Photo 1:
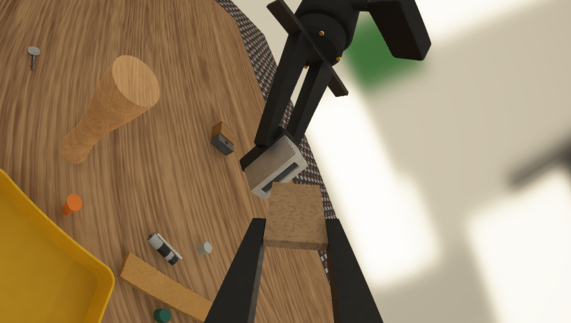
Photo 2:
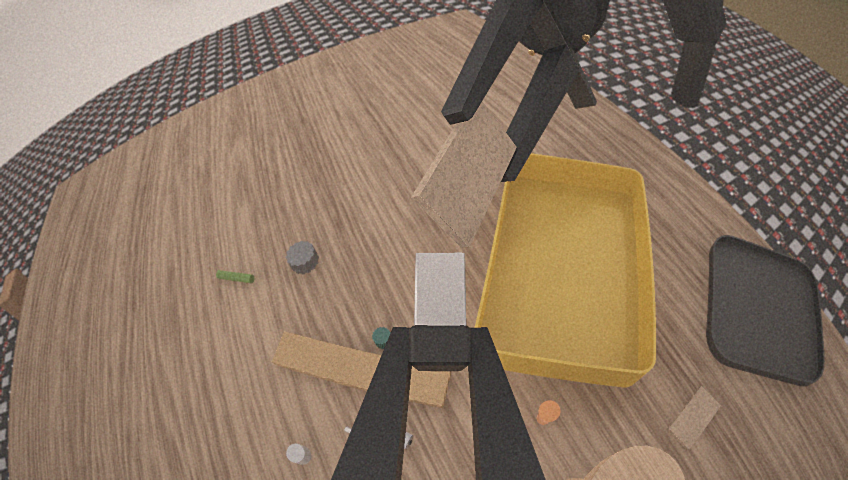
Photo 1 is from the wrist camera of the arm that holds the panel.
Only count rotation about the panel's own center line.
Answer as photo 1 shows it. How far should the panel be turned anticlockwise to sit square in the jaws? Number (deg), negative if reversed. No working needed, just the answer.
+5

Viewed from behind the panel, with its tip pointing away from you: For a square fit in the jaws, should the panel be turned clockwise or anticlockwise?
anticlockwise

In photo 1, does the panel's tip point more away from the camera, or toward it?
away
